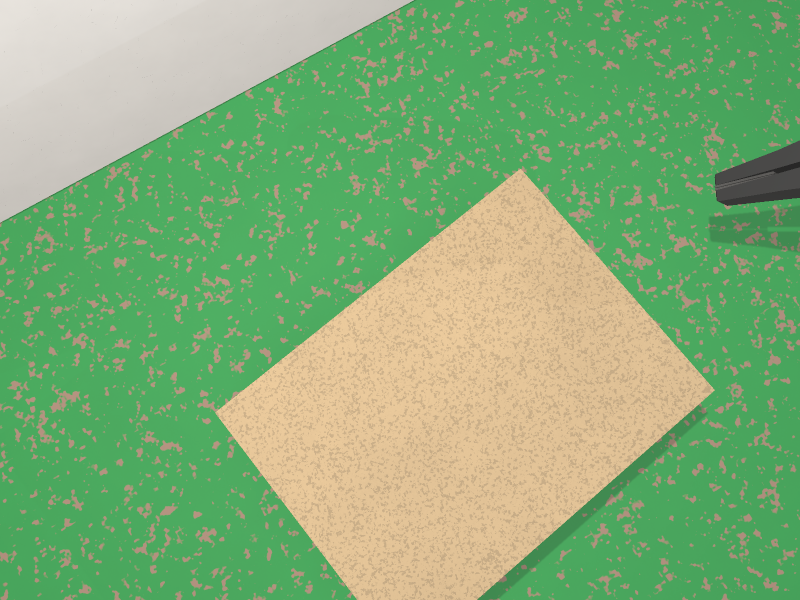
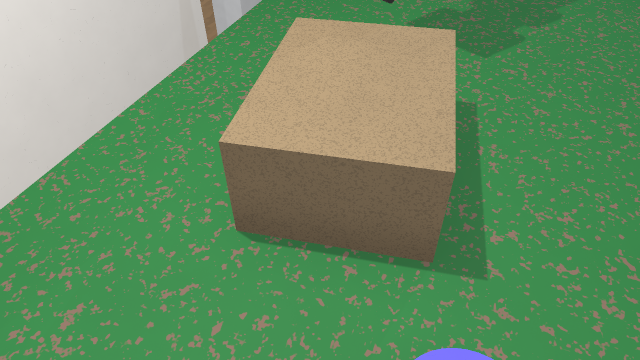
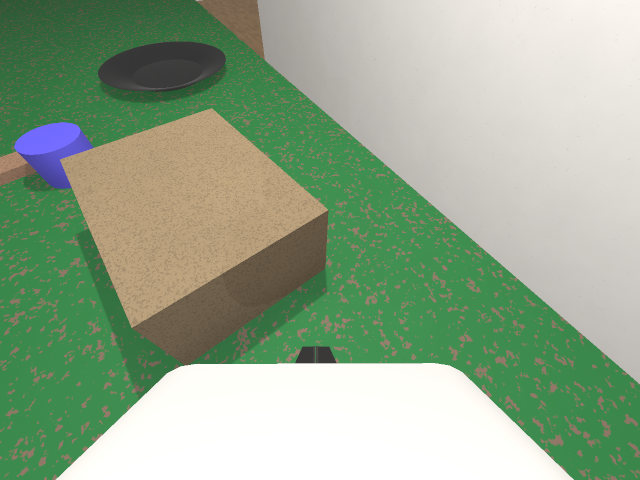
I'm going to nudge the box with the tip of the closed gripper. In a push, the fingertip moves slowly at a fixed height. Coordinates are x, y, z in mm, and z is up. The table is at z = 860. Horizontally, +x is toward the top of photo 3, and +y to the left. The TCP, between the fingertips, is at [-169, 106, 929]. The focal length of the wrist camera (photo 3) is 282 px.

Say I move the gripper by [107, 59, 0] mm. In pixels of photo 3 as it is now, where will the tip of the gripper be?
[235, 200]

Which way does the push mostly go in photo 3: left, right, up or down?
up

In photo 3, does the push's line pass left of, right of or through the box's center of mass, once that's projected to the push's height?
Right of it

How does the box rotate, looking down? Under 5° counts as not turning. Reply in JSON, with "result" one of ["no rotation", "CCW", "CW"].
{"result": "CCW"}
